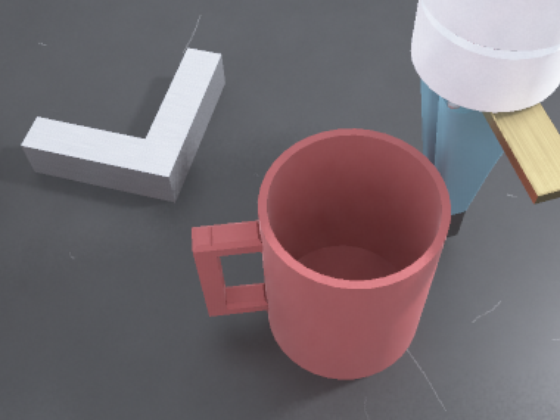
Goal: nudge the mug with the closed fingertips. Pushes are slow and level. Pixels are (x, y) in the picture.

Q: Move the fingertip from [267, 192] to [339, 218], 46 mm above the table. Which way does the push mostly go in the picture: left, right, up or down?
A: right

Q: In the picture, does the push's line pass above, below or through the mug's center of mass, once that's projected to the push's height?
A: Above it

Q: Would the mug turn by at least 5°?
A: Yes
